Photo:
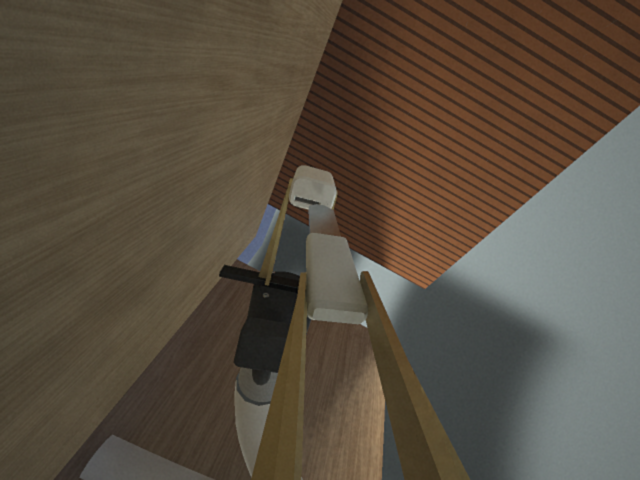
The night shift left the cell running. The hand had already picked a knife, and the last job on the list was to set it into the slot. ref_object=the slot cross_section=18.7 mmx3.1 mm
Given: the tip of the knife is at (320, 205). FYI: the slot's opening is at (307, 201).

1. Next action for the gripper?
Swing the knife's rear end 2.4 degrees left and 2.1 degrees closer to the camera, pivoting on its tip. Twist it 4.3 degrees clockwise, as seen from its rear end. Shift the knife 10 mm left and 2 mm closer to the camera. Then guide it straight in.
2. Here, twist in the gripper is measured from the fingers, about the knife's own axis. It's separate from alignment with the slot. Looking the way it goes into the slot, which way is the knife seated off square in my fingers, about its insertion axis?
Clockwise
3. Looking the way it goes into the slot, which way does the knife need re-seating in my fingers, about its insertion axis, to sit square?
Counterclockwise
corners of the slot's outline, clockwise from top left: (295, 196), (319, 202), (318, 206), (294, 200)
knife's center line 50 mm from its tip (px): (325, 236)
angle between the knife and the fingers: 4.1 degrees
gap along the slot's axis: 2 mm
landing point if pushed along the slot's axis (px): (320, 204)
